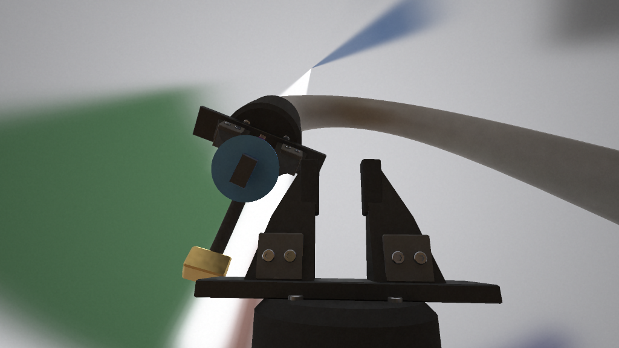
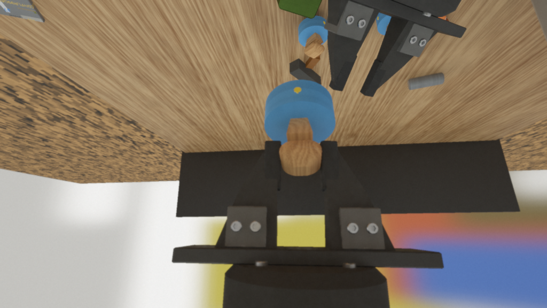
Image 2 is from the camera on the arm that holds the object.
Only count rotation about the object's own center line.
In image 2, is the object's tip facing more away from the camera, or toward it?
away
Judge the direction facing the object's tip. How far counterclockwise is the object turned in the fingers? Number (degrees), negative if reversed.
-5
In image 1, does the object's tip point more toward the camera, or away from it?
toward
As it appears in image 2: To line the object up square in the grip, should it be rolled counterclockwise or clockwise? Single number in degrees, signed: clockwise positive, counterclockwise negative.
5
